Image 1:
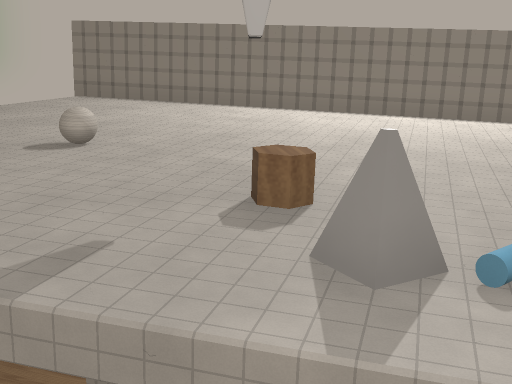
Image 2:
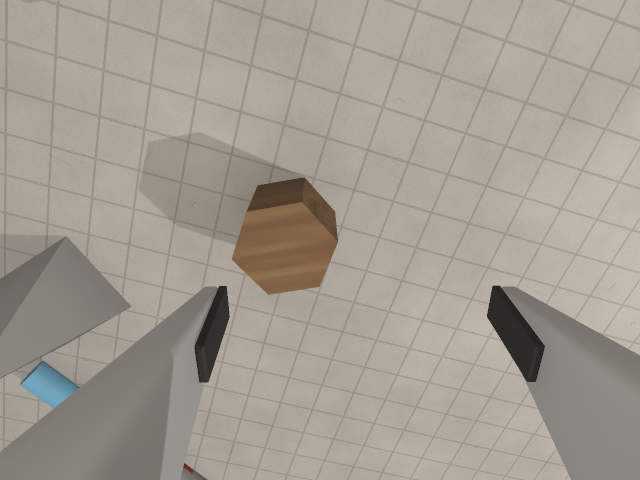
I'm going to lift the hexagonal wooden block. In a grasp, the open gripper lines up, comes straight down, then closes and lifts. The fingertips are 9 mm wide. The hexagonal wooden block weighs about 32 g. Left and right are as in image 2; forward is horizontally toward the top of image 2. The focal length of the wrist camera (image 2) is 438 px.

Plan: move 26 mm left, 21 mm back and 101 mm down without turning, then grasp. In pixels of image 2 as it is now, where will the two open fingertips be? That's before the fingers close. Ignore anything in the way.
(218, 225) and (353, 225)

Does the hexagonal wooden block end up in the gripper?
Yes.

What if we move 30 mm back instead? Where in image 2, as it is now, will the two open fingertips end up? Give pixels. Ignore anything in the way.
(237, 394) and (471, 393)

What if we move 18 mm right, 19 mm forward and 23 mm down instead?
(303, 198) and (534, 198)
